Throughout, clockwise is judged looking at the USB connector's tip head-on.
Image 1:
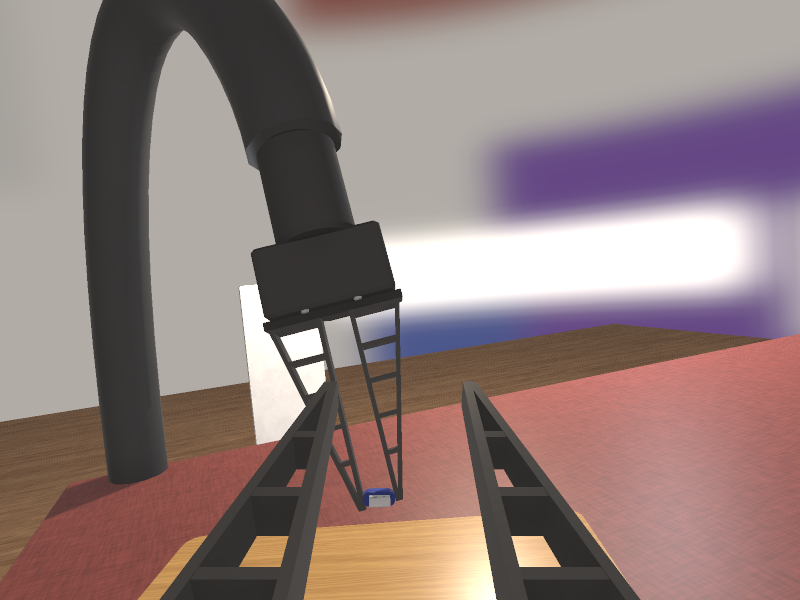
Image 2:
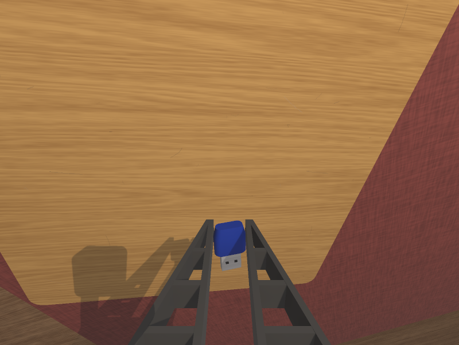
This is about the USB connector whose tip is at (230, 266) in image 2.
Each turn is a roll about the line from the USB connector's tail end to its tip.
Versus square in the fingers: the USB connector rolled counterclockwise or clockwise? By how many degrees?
14 degrees clockwise

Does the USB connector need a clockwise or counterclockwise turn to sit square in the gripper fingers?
Counterclockwise
